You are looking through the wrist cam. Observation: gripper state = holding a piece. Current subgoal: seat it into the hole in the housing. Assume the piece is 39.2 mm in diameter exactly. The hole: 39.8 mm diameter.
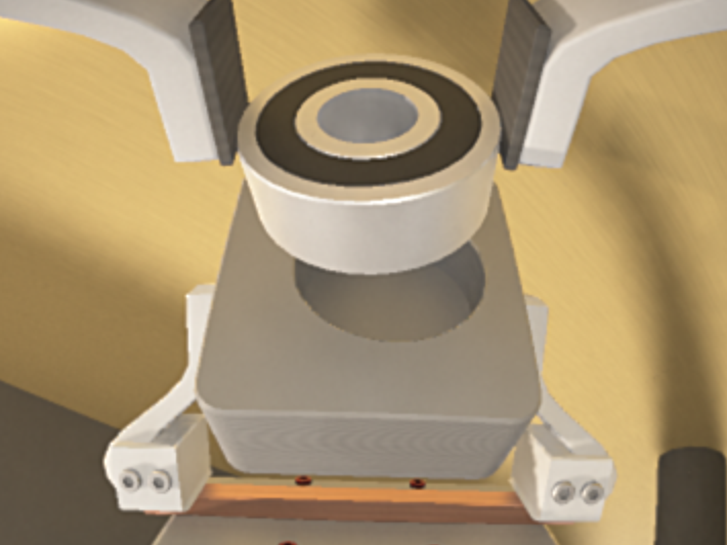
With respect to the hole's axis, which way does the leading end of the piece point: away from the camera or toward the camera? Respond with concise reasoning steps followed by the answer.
Leading end at (372, 184)
10 mm back along its center line: (369, 140)
If it were straight, that would be at (375, 135)
The difference has a component of 4.1 px toward the camera
At about 3.17 px/mm, that's 4.1 / 3.17 = 1.3 mm
Its rear end leans asin(1.3 / 10) = 7° that way, so its leading end points away from the camera
So: away

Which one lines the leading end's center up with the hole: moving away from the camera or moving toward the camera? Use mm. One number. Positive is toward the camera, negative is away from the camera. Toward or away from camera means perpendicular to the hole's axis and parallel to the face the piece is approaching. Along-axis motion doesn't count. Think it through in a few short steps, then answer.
Leading end at (372, 184), hole at (391, 263)
Gap along the axis ≈ 23.4 mm
Pushed straight in, it lands at (367, 276)
Its miss has a component of 14.2 px toward the camera
Scale that way ≈ 3.43 px/mm
Offset = 14.2 / 3.43 = 4.1 mm
So: -4.1

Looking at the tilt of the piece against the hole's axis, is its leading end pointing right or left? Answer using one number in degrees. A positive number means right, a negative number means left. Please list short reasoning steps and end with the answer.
Leading end at (372, 184)
10 mm back along its center line: (369, 140)
If it were straight, that would be at (375, 135)
The difference has a component of 5.2 px left
At about 6.52 px/mm, that's 5.2 / 6.52 = 0.8 mm
Its rear end leans asin(0.8 / 10) = 5° that way, so its leading end points right
So: 5

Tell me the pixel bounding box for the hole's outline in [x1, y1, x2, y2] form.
[294, 204, 485, 339]

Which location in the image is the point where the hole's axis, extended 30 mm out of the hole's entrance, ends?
(403, 142)

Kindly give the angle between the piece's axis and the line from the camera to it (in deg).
46°

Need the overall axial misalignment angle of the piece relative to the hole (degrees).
9°
